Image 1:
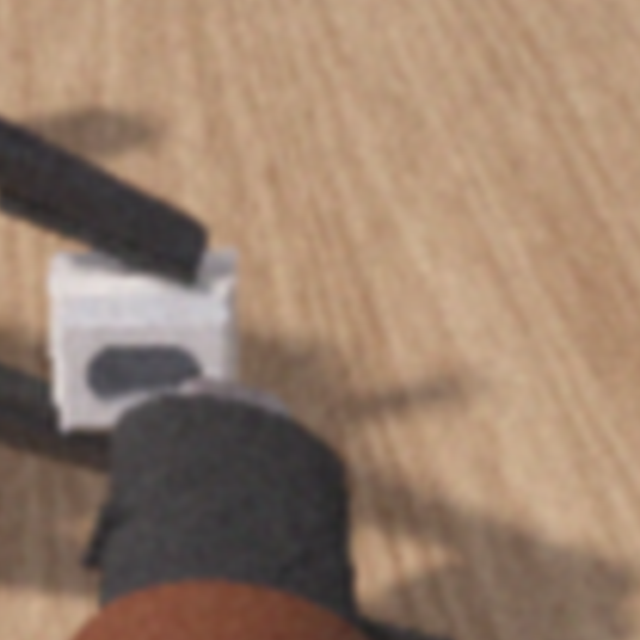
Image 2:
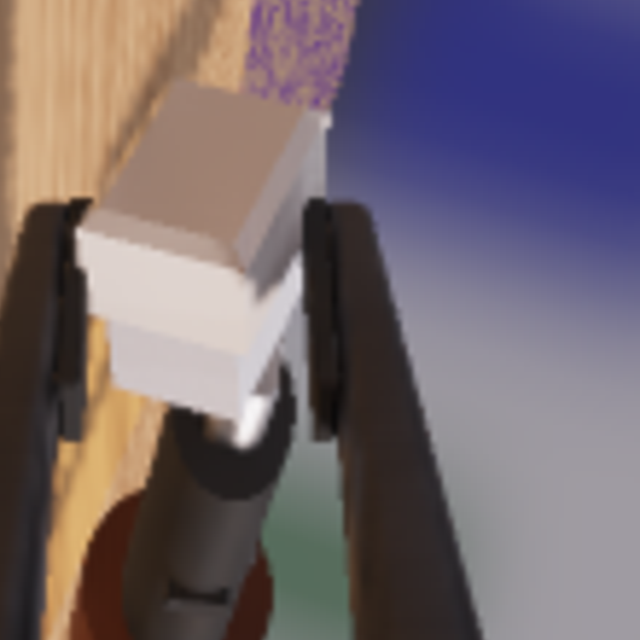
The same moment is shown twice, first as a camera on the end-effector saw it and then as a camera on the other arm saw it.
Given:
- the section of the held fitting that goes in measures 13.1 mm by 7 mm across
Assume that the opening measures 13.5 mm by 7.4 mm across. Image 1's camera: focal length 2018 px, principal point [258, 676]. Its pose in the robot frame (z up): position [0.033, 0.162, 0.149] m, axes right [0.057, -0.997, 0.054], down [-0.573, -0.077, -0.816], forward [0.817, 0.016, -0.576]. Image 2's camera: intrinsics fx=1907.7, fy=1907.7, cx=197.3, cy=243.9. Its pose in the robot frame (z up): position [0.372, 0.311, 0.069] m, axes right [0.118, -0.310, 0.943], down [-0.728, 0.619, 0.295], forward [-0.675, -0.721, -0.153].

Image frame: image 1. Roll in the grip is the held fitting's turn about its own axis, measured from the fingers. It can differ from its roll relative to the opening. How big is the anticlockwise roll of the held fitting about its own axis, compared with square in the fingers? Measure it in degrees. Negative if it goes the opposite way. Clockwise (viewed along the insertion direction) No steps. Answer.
-19
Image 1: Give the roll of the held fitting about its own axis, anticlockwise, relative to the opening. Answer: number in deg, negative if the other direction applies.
-19
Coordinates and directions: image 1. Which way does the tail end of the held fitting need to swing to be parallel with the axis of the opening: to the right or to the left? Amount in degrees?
1 degree right
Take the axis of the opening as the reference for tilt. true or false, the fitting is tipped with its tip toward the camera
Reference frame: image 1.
true
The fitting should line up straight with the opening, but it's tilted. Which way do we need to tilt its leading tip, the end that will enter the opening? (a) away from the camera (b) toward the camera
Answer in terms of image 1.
a
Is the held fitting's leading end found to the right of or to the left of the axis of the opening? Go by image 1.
Right
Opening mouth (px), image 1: [143, 375]
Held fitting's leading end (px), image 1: [231, 410]
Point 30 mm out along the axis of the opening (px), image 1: [137, 476]
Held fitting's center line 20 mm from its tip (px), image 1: [231, 517]
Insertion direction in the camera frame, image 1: [-0.03, -0.47, 0.88]
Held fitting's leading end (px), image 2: [249, 352]
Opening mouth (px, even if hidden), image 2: [210, 337]
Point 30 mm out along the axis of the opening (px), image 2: [216, 521]
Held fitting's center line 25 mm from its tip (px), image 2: [208, 484]
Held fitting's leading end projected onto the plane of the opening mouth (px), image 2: [248, 271]
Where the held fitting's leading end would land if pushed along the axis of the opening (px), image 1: [229, 371]
